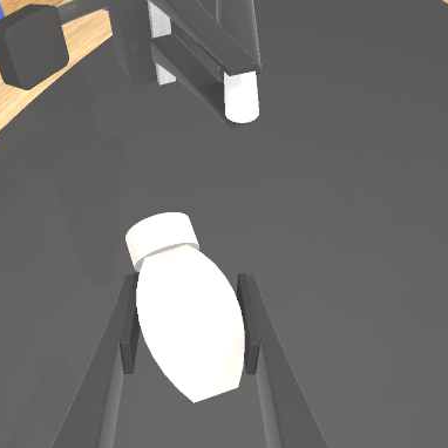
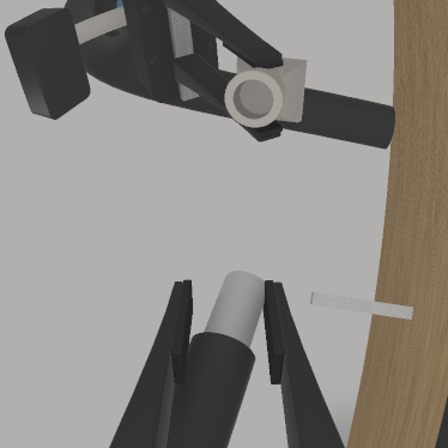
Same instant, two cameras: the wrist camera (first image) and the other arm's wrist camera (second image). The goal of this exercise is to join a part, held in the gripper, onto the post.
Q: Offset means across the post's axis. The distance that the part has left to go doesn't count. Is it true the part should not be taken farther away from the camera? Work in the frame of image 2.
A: No

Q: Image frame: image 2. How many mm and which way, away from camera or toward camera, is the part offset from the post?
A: 24.2 mm toward the camera.

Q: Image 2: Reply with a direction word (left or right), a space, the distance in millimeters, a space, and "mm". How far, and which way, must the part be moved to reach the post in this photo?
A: right 21.0 mm

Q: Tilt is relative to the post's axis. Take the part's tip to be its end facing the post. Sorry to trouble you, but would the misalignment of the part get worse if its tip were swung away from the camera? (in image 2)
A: No
